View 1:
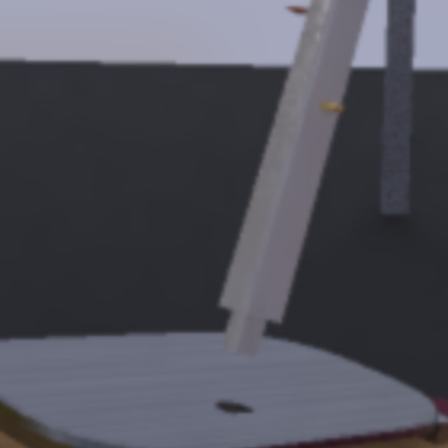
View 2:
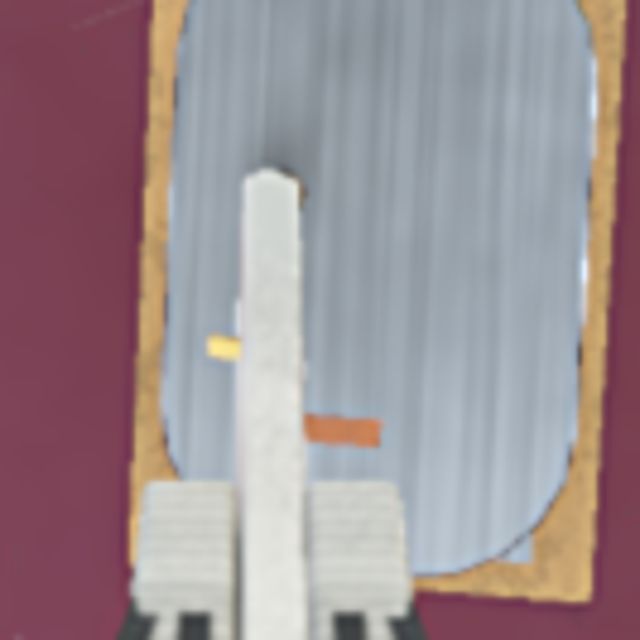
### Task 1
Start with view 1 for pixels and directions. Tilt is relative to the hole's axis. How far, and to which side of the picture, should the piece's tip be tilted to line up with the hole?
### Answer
5° to the right
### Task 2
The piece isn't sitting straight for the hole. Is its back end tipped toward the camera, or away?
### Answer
Away
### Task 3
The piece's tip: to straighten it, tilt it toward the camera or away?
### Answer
Away, by 10°.
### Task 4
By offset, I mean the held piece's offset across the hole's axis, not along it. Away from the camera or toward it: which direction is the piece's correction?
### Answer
Away from the camera.
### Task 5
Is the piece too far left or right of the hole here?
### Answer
left
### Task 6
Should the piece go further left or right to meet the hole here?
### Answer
right
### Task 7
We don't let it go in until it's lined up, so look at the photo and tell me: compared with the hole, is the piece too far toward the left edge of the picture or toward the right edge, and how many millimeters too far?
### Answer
Toward the left edge, 0.8 mm
